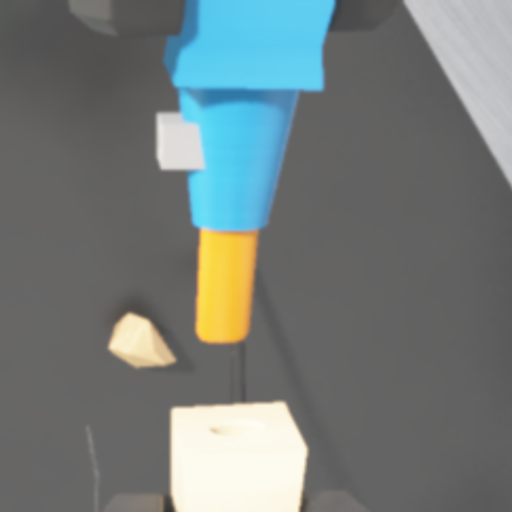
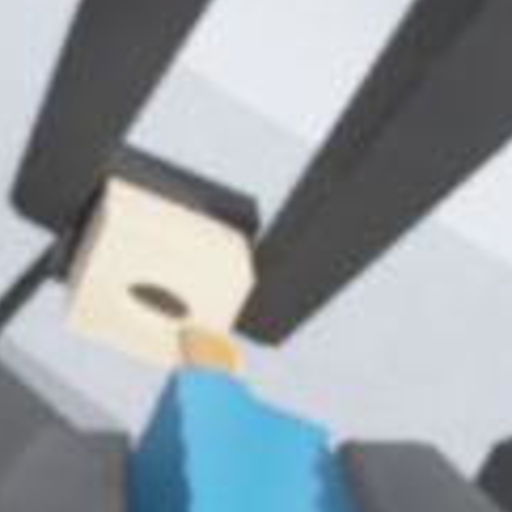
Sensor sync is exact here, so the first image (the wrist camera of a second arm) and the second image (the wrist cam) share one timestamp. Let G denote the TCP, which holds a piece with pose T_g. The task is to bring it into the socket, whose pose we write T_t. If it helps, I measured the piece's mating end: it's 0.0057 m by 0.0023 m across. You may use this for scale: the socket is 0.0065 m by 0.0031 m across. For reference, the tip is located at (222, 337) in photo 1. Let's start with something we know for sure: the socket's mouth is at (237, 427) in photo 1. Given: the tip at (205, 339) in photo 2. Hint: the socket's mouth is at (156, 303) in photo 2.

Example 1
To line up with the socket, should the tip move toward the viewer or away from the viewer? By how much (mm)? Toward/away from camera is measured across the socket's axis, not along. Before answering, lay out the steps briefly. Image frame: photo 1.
Photo 1: tip at (222, 337), socket at (237, 427)
Photo 2: tip at (205, 339), socket at (156, 303)
Let g be the gap along the axis, d the offset away from photo 1's camera, and s the offset to the right in photo 1
s ≈ -2.3 mm
In photo 1 it looks 9.6 mm out along the axis: 0.86 g + 0.5 d + 0.01 s = 9.6
In photo 2 it looks 4.2 mm across the axis (right is positive): -0.59 d - 0.81 s = 4.2
Solving: g = 13.5 mm, d = -4.0 mm
Answer: 4.0 mm away
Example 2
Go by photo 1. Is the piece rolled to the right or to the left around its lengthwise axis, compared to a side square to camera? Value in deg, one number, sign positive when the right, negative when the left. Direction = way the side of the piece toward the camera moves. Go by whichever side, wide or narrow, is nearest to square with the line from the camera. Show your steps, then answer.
Across its tip, its midline runs from (200, 338) to (243, 337)
Square to the camera, that would run from (200, 336) to (244, 339)
So it's rolled about 11° to the right
Answer: +11
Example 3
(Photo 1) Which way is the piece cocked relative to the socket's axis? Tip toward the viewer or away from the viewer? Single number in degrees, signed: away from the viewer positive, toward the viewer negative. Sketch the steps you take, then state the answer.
If it were straight, the piece would be seen about 66° from end-on
It's seen about 63° from end-on
Its rear end leans 66 - 63 = 3° toward the viewer, so its tip points away from the viewer
Answer: +3
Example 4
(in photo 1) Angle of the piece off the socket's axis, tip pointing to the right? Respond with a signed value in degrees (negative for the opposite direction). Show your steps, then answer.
Tip at (222, 337)
20 mm back along its center line: (235, 136)
If it were straight, that would be at (232, 132)
The difference has a component of 4.2 px to the right
At about 10.94 px/mm, that's 4.2 / 10.94 = 0.4 mm
Its rear end leans asin(0.4 / 20) = 1° that way, so its tip points to the left
Answer: -1
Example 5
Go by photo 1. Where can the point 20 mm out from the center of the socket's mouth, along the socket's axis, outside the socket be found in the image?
(247, 265)
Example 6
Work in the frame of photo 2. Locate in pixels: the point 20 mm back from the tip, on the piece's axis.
(220, 428)
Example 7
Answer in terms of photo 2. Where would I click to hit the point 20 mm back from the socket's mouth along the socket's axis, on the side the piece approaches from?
(157, 392)
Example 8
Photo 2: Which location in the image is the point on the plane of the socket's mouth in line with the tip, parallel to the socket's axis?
(201, 283)
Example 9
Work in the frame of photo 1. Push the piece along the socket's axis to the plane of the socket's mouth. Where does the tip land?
(217, 444)
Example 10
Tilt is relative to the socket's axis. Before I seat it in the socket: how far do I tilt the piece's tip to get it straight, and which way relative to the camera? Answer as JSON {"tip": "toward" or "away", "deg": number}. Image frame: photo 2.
{"tip": "toward", "deg": 4}
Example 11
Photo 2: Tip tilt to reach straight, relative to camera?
4° toward the camera.
